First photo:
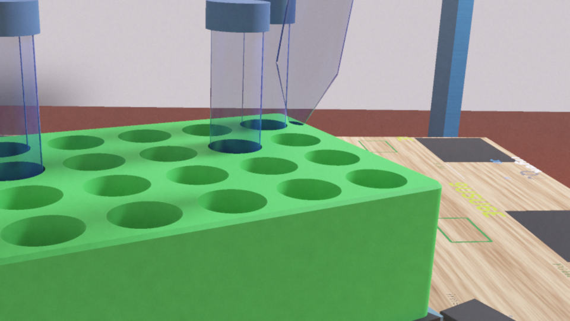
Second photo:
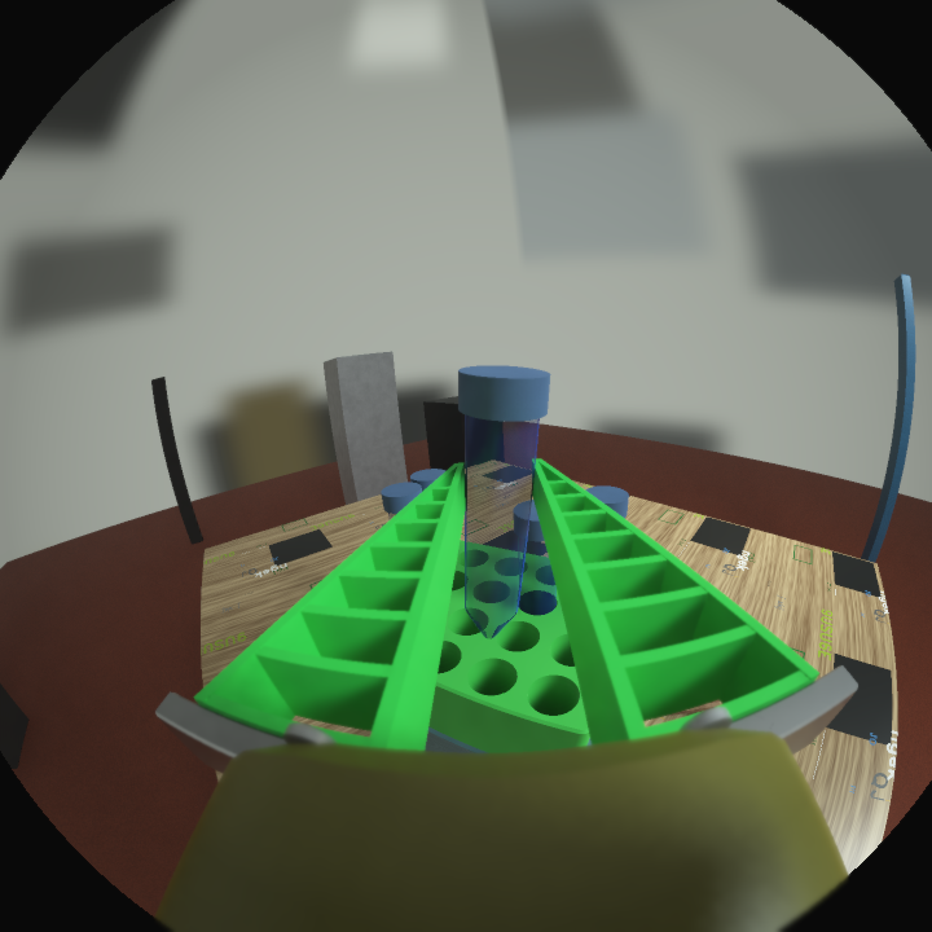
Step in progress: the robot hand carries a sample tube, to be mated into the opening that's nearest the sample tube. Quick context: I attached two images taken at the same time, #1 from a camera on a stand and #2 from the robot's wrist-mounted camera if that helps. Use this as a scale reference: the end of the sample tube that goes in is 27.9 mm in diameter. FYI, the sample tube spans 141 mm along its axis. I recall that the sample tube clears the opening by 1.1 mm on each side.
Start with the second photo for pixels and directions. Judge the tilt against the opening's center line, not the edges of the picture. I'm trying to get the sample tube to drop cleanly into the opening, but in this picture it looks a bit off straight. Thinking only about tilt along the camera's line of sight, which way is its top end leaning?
Toward the camera
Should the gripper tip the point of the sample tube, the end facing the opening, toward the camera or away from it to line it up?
Toward the camera
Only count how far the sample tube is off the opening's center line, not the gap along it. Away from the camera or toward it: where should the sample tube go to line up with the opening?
Toward it
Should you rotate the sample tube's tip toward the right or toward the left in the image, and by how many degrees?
Toward the right, 5°
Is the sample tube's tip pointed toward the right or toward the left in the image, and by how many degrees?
Toward the left, 5°
